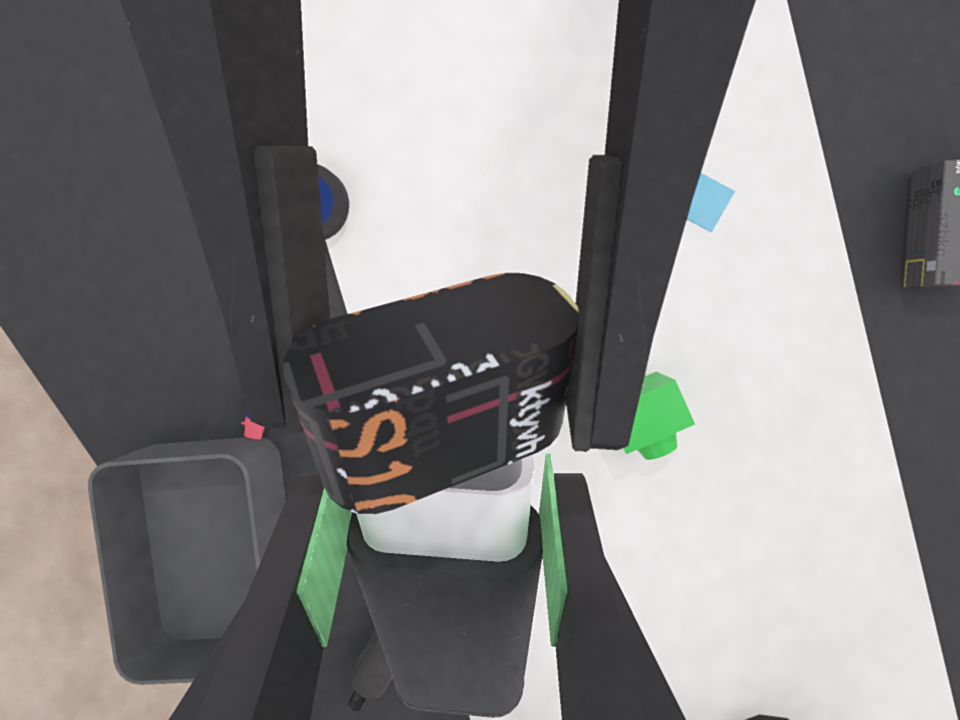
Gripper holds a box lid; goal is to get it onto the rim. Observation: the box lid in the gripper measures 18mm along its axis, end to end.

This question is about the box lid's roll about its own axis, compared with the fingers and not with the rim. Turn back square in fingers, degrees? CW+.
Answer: +30°
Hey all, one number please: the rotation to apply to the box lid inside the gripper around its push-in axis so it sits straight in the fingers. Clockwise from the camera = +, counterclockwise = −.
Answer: 30°
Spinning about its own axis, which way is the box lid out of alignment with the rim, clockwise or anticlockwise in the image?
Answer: It's out anticlockwise.
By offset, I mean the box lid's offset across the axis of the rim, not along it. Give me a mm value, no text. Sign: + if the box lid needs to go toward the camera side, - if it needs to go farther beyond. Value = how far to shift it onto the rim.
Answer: -4.0
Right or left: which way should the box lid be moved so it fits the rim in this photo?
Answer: left
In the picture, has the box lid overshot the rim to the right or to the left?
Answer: It has overshot to the right.
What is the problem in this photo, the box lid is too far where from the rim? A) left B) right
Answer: B
